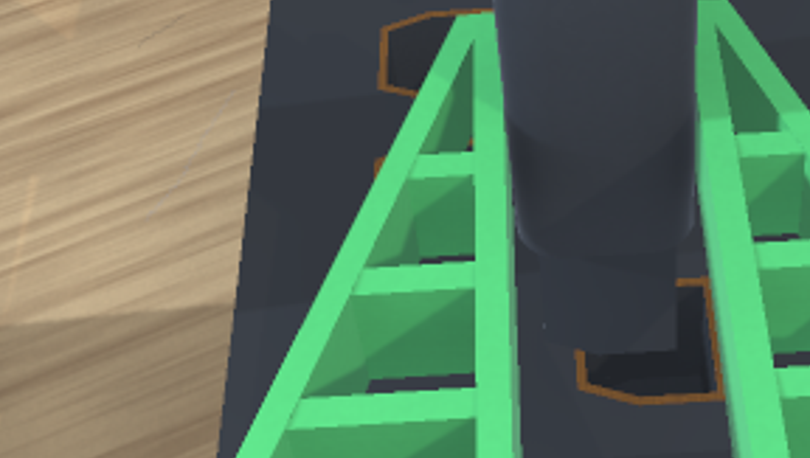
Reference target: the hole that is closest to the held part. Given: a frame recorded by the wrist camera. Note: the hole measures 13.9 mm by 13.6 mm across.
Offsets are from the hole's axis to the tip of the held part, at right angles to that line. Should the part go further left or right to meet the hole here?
right
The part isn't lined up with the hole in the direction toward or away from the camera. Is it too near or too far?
Too near
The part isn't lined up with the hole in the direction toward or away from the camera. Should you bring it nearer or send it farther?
Farther
